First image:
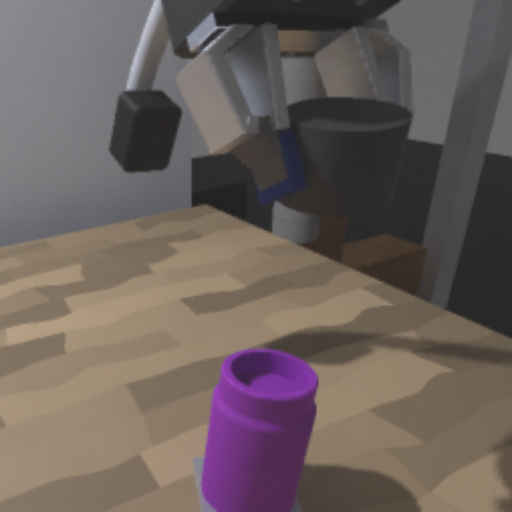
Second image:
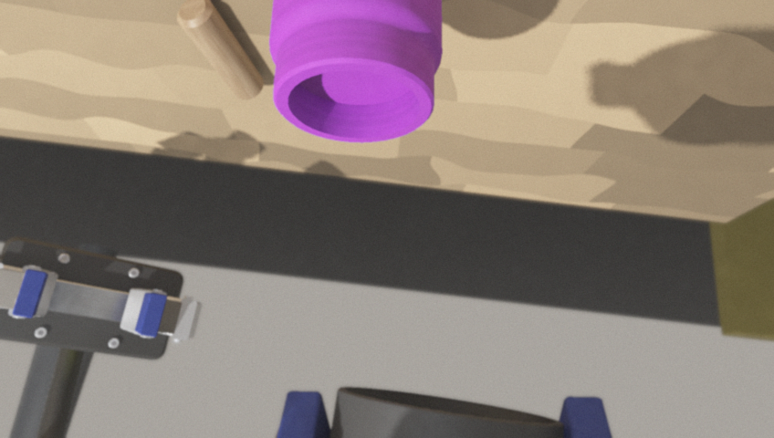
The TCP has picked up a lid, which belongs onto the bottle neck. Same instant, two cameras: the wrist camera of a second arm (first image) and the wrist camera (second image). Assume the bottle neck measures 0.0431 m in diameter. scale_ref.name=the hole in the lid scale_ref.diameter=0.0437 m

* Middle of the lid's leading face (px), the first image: (330, 194)
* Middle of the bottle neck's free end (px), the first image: (269, 371)
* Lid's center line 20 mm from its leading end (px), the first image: (339, 143)
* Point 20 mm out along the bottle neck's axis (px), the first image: (277, 332)
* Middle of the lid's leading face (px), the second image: (447, 403)
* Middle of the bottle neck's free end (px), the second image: (354, 108)
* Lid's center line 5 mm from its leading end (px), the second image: (445, 428)
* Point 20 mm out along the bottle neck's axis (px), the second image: (351, 177)
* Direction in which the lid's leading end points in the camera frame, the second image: [0.14, -0.96, 0.24]
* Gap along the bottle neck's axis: 7.5 cm
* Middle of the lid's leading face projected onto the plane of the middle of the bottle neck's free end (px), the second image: (443, 92)
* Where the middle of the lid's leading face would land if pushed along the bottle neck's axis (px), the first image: (295, 352)
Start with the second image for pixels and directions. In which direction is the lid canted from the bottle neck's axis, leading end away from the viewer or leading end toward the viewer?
Toward
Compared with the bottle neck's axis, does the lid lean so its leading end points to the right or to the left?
Right
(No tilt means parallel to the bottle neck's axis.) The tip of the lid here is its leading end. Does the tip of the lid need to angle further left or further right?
Further left
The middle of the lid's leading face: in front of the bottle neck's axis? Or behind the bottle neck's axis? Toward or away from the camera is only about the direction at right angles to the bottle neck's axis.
In front
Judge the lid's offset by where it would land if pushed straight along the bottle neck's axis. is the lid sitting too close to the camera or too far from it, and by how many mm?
too close to the camera, 8 mm
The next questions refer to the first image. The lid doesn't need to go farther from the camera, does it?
No, it doesn't.
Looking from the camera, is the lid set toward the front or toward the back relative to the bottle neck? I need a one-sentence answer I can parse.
It is set toward the back.
